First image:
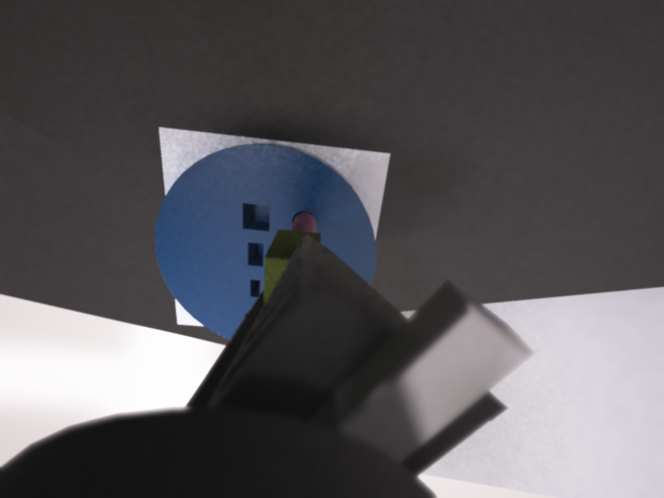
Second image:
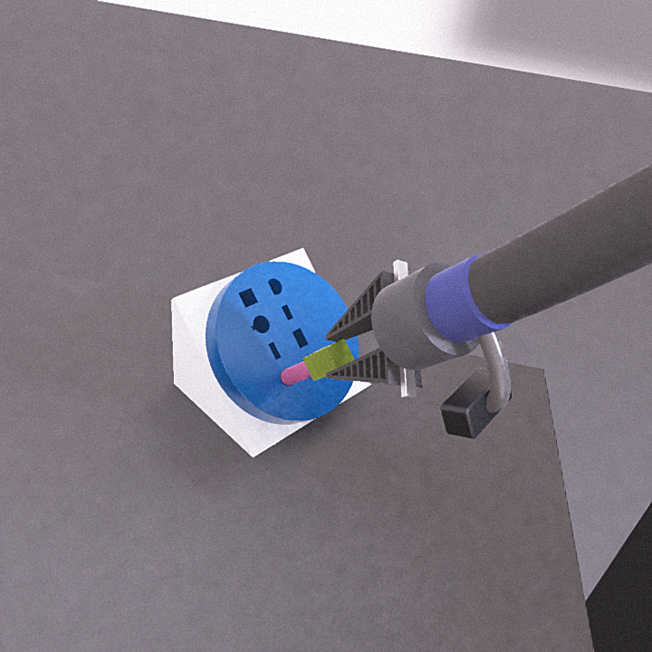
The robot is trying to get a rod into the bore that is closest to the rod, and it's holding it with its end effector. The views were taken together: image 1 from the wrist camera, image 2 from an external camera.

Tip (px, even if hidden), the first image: (305, 223)
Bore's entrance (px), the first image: (303, 222)
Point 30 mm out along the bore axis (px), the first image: (300, 235)
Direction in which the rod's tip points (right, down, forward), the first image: [-0.02, -0.36, 0.93]
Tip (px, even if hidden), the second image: (287, 377)
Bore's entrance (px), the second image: (287, 377)
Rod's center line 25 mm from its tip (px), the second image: (300, 371)
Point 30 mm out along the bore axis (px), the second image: (303, 370)
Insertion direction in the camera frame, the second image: [-0.55, 0.27, 0.79]
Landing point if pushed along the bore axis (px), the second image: (286, 377)
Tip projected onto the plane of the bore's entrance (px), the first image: (305, 222)
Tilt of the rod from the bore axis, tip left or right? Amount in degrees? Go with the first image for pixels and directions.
0°
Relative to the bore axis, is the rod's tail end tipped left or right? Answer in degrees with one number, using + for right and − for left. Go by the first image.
0
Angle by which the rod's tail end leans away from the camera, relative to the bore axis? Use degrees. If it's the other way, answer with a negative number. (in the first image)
0
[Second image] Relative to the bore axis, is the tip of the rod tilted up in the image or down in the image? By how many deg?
0°
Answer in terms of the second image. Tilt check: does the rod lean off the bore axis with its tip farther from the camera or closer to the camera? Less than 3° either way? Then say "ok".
ok
